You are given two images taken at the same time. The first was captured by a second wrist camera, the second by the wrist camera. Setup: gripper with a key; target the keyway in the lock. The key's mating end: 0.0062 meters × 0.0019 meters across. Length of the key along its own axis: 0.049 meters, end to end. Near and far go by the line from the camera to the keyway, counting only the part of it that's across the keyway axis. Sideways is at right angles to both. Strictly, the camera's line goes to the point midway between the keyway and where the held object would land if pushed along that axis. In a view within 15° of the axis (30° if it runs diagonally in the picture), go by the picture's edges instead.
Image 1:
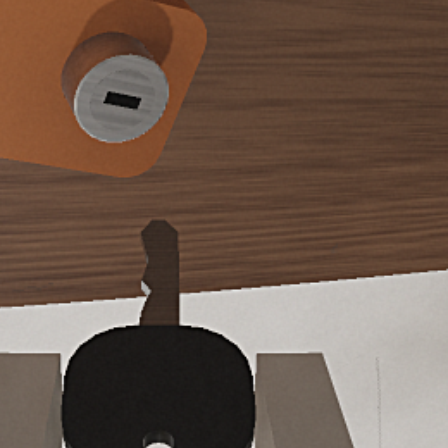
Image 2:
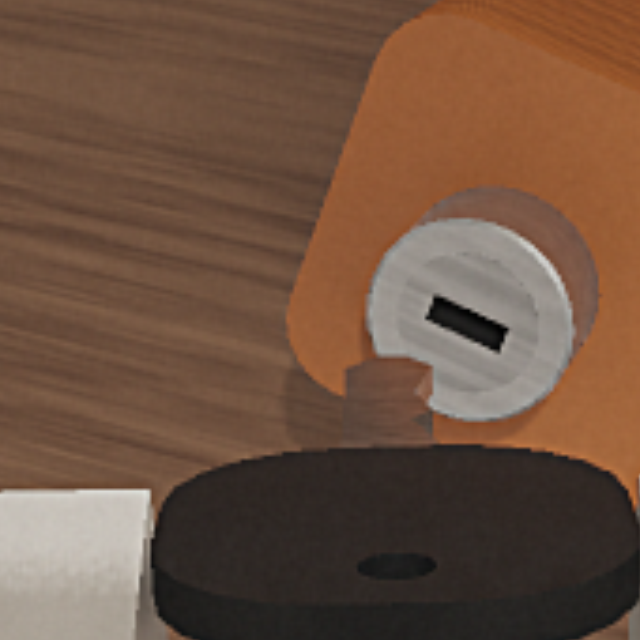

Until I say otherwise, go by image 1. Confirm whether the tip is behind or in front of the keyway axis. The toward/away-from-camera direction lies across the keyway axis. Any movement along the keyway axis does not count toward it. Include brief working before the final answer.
Image 1: tip at (158, 223), keyway at (122, 100)
Image 2: tip at (390, 369), keyway at (467, 323)
Let g be the gap along the axis, d the offset away from image 1's camera, and s the offset to the right in image 1
s ≈ -5.2 mm
In image 1 it looks 19.7 mm out along the axis: 0.54 g + 0.84 d + 0.02 s = 19.7
In image 2 it looks 5.8 mm out along the axis: 0.42 g - 0.42 d + 0.81 s = 5.8
Solving: g = 28.9 mm, d = 5.0 mm
Final answer: Behind
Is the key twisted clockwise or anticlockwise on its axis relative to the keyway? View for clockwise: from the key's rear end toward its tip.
Anticlockwise
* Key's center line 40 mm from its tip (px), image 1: (158, 427)
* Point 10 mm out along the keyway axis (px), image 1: (139, 127)
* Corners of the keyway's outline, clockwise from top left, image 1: (107, 90), (141, 97), (137, 109), (103, 103)
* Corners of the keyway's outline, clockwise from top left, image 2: (435, 293), (509, 327), (499, 353), (425, 319)
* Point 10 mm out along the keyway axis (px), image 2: (433, 364)
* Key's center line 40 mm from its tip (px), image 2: (396, 569)
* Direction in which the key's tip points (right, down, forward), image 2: [0.05, -0.26, 0.97]
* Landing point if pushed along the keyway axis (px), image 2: (497, 247)
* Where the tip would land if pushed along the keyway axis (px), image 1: (109, 134)
